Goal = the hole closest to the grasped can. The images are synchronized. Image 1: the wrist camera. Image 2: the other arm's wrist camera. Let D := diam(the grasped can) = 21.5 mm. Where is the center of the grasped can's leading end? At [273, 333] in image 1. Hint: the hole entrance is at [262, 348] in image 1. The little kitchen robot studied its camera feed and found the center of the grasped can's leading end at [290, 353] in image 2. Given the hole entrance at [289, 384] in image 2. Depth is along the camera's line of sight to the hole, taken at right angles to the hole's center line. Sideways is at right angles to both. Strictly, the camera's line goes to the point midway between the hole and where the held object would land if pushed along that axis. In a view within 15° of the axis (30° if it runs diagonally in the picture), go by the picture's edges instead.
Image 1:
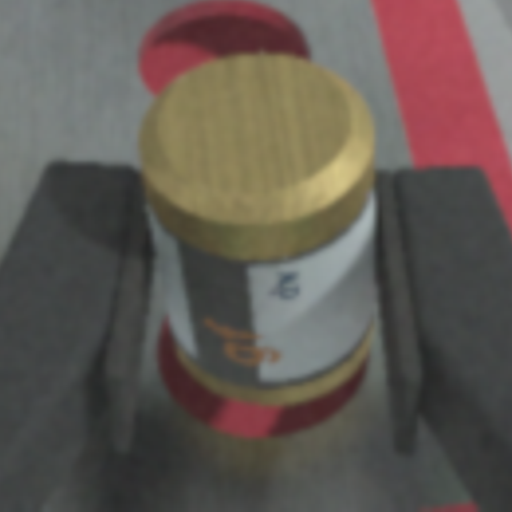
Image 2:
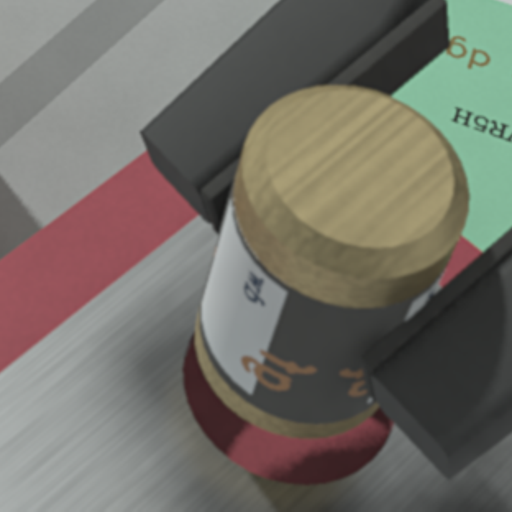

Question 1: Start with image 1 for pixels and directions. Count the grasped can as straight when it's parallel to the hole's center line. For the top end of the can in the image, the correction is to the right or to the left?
right
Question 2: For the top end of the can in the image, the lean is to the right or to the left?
left
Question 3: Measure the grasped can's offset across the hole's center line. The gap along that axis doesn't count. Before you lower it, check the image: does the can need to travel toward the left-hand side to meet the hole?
Yes
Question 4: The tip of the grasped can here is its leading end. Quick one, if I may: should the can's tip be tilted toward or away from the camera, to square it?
Away
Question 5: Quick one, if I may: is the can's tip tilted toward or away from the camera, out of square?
Toward
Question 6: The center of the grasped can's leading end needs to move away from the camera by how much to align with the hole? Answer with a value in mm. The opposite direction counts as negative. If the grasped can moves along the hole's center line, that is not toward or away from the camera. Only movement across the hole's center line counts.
0.4
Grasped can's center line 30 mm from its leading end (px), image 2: [345, 205]
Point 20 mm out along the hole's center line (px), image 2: [321, 284]
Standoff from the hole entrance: 4.3 mm
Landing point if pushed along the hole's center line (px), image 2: [284, 373]
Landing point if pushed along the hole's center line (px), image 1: [274, 351]
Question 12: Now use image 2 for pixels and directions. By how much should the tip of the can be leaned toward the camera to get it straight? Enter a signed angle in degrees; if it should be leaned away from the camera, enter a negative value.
2.6°
